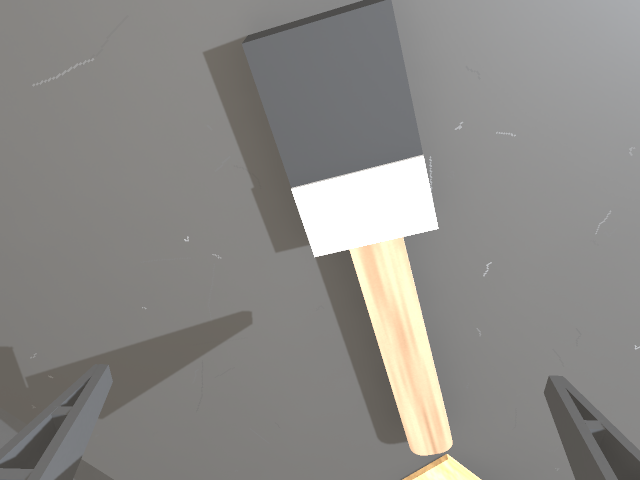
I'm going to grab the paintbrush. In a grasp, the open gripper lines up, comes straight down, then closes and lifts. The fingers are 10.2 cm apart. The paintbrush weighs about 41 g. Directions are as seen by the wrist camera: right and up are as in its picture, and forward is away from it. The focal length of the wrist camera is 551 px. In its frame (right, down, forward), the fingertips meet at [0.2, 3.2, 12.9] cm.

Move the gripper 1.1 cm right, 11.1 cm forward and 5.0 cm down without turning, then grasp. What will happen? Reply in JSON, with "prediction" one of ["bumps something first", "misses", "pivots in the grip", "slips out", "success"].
{"prediction": "success"}

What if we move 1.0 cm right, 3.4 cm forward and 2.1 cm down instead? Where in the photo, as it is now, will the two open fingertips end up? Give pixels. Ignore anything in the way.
[189, 414] and [533, 424]

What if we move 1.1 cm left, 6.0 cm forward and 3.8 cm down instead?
[146, 441] and [443, 449]

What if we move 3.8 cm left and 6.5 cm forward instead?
[73, 328] and [362, 335]

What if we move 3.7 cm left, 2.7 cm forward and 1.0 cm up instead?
[16, 314] and [374, 323]
